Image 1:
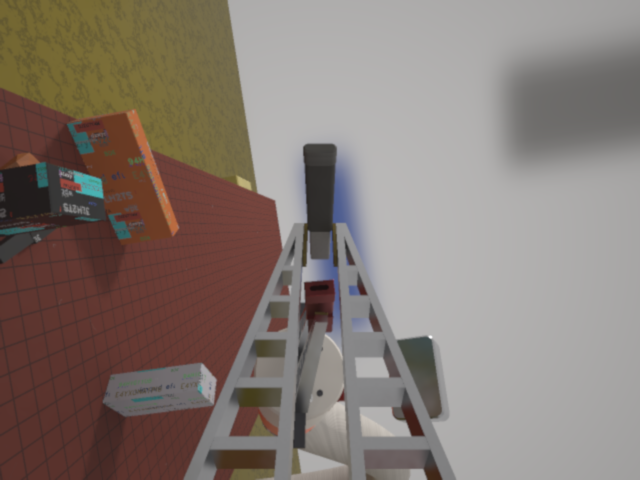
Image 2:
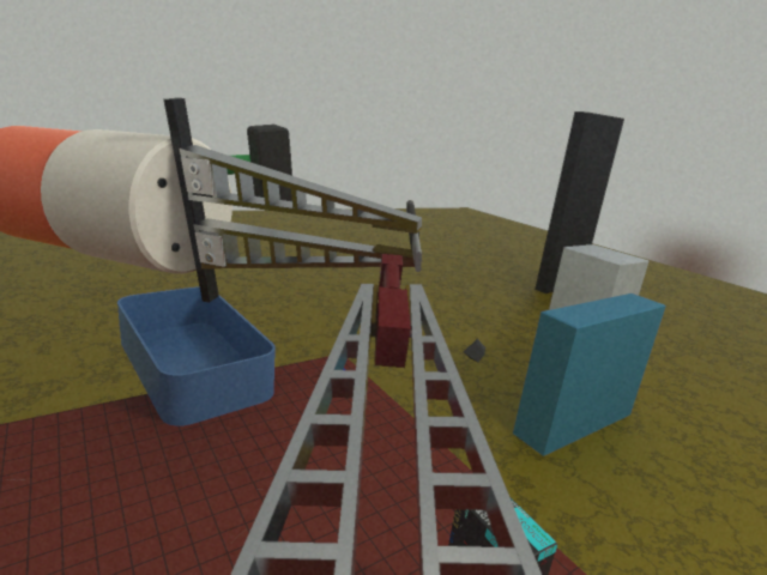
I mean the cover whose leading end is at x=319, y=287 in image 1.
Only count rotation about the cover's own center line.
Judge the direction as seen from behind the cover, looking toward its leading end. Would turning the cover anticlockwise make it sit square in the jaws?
Yes
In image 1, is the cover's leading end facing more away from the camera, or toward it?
Toward
